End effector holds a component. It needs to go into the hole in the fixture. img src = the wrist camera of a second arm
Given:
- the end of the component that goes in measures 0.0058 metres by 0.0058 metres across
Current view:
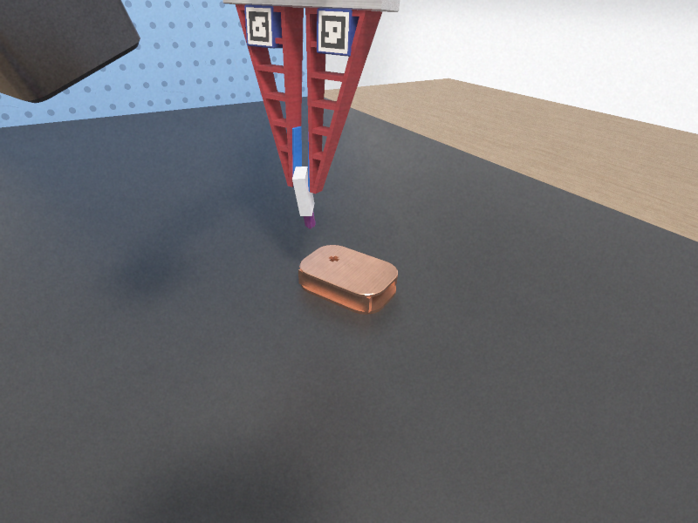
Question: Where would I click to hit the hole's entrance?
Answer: (333, 258)

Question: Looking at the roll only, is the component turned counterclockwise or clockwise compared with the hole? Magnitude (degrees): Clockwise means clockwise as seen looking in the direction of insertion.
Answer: Hard to tell from this view: probably between 6 degrees counterclockwise and 53 degrees counterclockwise. A closer look or another angle would help.

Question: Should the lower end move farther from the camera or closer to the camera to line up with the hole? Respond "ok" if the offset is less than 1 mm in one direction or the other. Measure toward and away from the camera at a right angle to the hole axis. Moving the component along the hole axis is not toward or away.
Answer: farther

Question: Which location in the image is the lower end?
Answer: (310, 226)

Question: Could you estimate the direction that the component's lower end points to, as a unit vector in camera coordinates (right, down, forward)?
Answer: [0.09, 0.71, 0.70]

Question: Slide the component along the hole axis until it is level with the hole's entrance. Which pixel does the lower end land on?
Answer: (311, 262)

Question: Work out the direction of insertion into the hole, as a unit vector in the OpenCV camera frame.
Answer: [-0.02, 0.84, 0.54]

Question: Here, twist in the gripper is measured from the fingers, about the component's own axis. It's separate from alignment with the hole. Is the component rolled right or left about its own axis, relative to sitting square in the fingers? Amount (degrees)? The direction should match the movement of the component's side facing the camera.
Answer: Hard to tell from this view: probably between 7 degrees right and 53 degrees right. I'd look again from closer, or from another side.

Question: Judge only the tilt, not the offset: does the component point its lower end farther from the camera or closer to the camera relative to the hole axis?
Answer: farther

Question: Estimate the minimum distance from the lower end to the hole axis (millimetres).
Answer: 14.2 mm
